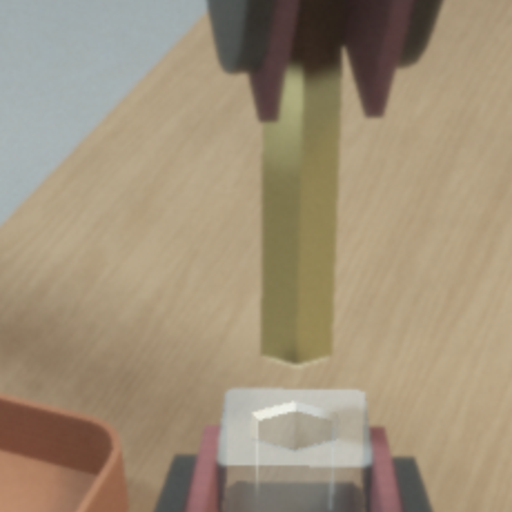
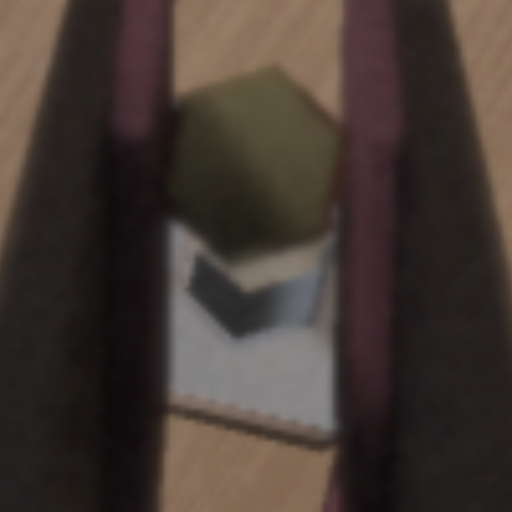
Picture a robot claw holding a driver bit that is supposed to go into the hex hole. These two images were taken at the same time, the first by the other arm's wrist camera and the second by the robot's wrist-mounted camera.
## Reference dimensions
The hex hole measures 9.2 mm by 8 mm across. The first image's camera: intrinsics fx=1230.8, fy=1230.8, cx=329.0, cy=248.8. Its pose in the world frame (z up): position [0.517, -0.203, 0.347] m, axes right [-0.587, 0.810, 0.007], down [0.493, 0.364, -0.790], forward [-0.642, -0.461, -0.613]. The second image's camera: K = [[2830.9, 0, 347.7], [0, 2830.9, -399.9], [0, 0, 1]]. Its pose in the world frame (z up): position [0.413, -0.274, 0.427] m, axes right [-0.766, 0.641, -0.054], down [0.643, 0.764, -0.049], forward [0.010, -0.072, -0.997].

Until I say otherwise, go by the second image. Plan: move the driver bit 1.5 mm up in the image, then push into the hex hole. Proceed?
Not yet. That move goes the wrong way. Swing the driver bit's back end 5° up in the image, pivoting on its tip. Shift the driver bit 1.5 mm down in the image. Then slide it straight in.
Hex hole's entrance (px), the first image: [295, 425]
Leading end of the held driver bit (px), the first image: [296, 349]
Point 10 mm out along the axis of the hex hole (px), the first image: [296, 338]
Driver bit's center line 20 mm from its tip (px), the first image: [300, 170]
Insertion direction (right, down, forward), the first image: [-0.02, 0.94, 0.34]
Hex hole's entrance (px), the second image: [254, 262]
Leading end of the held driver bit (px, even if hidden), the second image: [261, 219]
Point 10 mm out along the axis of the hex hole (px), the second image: [254, 241]
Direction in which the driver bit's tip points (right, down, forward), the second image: [-0.02, 0.25, 0.97]
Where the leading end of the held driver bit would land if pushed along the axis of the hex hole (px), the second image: [260, 237]
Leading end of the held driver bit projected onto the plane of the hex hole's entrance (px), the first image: [295, 418]
